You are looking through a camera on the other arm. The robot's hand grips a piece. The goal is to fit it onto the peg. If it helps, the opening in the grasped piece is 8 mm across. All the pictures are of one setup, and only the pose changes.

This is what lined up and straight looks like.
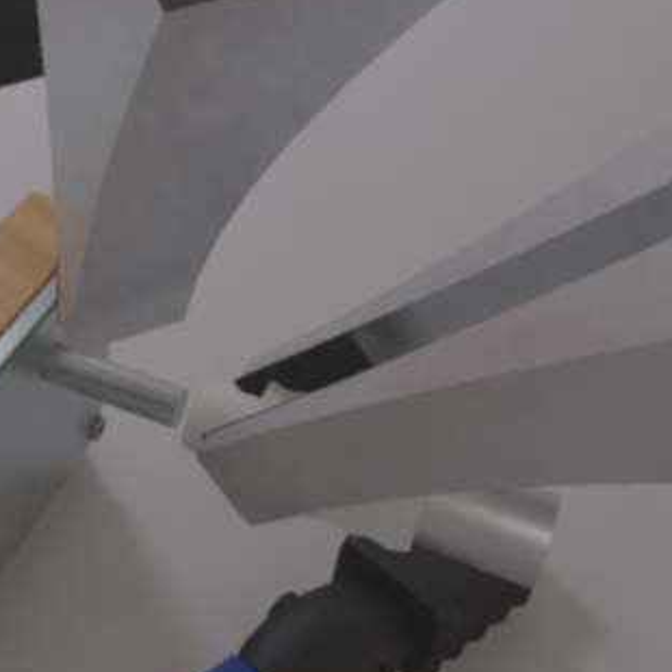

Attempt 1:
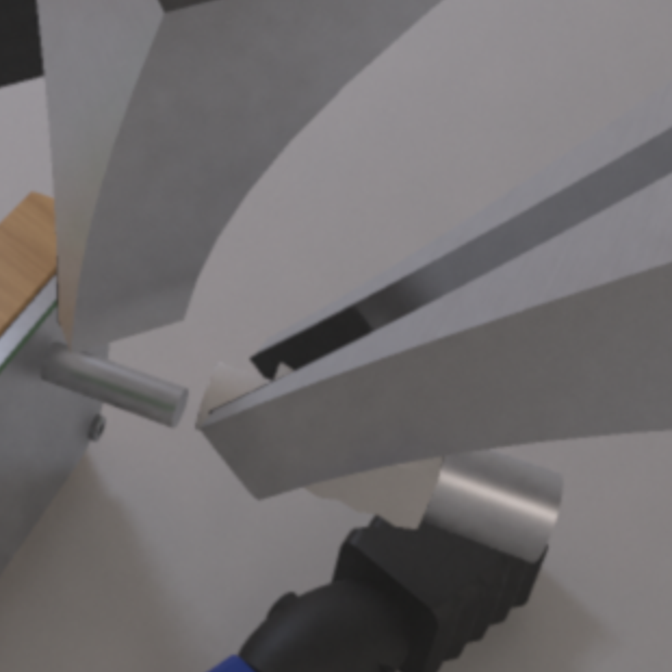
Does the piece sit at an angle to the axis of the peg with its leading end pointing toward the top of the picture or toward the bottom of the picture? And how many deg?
0 degrees

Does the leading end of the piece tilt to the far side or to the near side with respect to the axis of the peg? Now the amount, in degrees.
Near side, 8 degrees

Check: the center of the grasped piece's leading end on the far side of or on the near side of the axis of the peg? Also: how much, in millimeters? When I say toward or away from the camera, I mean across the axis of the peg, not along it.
Far side, 2.7 mm

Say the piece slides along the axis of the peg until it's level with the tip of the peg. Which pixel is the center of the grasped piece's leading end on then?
(190, 389)

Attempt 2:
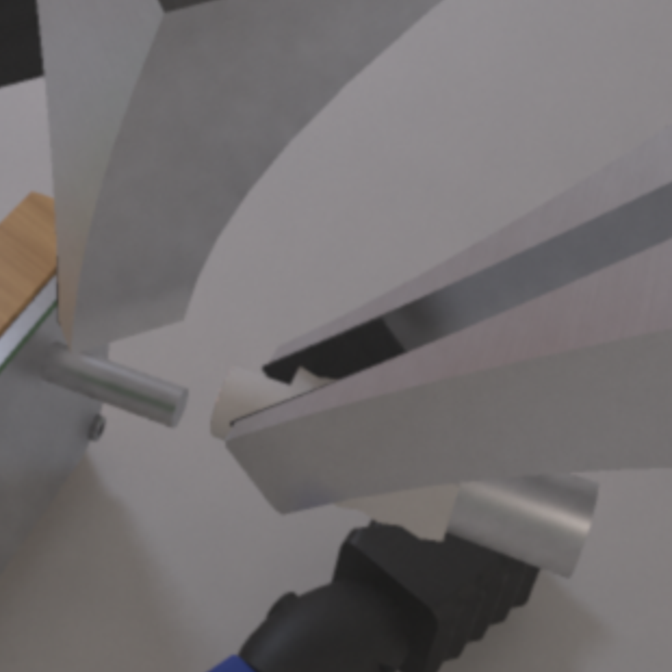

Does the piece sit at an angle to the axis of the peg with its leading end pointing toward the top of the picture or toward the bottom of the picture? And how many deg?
0 degrees

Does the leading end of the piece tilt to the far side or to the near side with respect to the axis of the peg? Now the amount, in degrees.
0 degrees

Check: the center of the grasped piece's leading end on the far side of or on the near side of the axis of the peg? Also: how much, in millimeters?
Near side, 3.3 mm

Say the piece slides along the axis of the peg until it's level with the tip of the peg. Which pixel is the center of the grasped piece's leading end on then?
(183, 387)

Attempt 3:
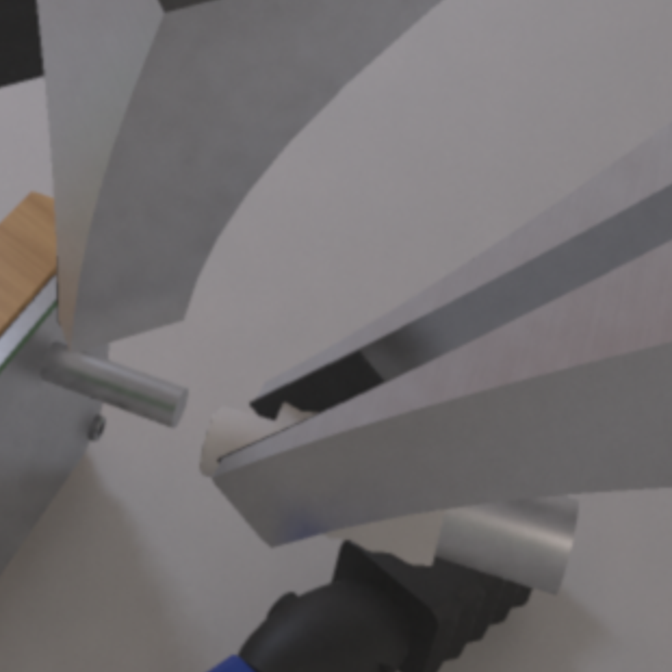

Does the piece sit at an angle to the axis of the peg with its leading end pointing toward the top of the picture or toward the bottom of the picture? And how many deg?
Down, 4 degrees

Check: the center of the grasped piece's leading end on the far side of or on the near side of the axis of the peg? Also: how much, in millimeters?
Far side, 3.0 mm

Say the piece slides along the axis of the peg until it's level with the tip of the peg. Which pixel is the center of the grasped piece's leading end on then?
(177, 427)

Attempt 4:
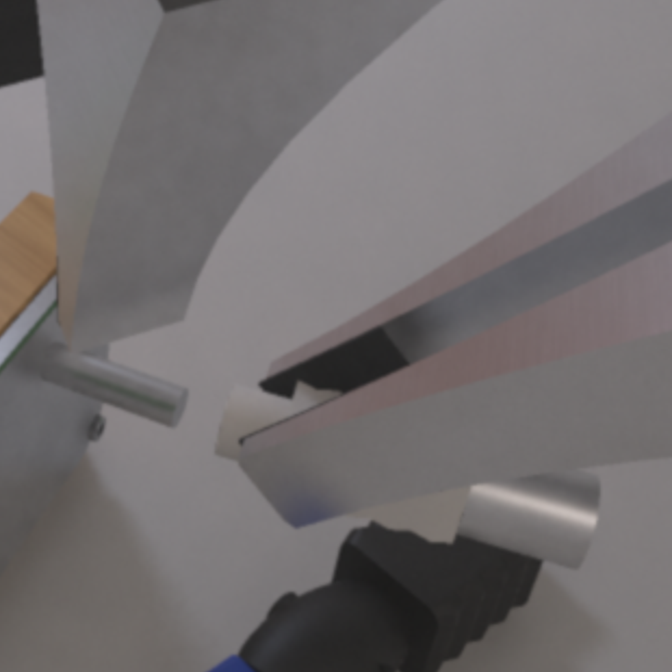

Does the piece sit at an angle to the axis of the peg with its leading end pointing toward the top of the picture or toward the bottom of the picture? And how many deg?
Down, 4 degrees

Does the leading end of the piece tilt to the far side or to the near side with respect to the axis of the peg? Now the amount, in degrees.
Near side, 6 degrees

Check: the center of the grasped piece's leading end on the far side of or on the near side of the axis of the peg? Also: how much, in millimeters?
Near side, 2.0 mm

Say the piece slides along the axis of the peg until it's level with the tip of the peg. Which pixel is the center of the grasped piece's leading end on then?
(179, 403)

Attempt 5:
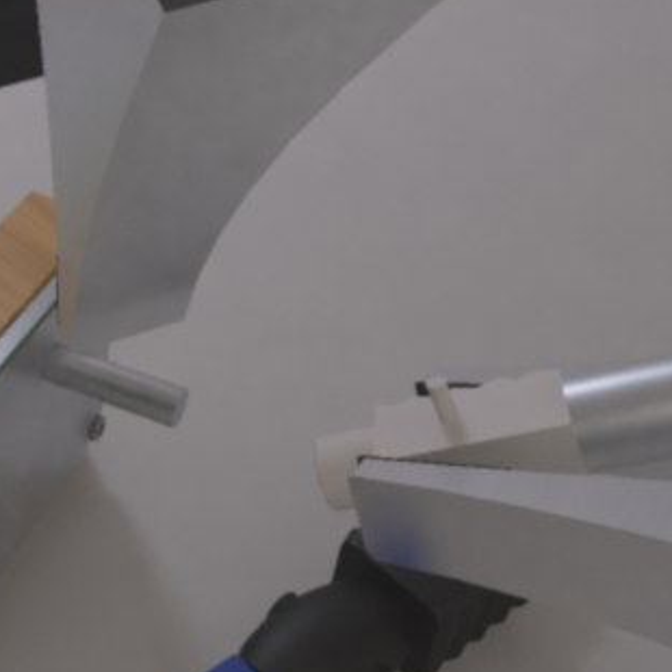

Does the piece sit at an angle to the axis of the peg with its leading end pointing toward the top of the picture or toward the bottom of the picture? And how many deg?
Down, 31 degrees

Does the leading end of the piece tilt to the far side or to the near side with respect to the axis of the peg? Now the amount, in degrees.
Far side, 11 degrees

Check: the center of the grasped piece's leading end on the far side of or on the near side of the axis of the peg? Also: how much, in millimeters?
Far side, 2.0 mm

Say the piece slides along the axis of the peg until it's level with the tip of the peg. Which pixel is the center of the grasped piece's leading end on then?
(178, 420)

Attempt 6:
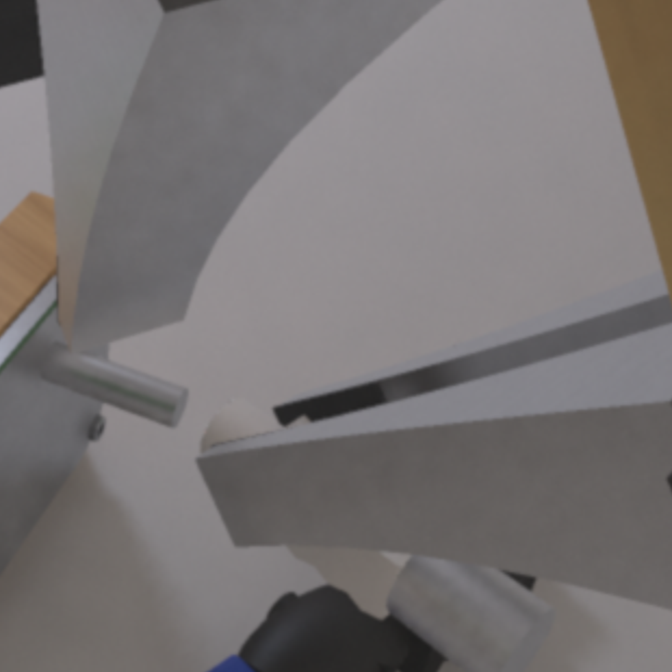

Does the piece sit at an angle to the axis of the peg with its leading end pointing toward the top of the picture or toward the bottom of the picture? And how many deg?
Up, 15 degrees

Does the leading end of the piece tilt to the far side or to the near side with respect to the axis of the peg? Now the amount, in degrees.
Far side, 16 degrees

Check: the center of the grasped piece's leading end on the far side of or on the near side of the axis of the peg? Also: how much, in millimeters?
Far side, 2.0 mm

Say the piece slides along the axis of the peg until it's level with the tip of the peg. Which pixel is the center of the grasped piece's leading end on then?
(181, 412)

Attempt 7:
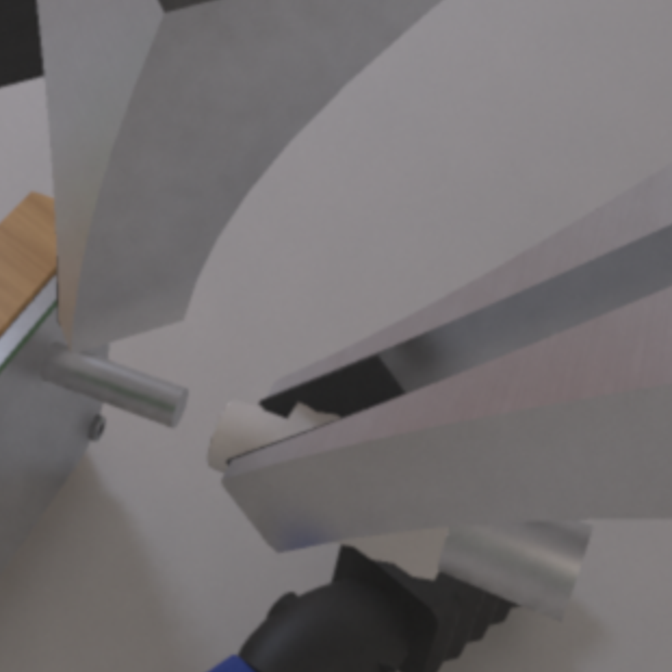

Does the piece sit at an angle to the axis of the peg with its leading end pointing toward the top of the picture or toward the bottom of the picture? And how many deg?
Up, 1 degree

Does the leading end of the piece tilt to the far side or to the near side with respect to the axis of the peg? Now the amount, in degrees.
Far side, 4 degrees

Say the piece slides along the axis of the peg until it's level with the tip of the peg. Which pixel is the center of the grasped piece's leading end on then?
(177, 416)
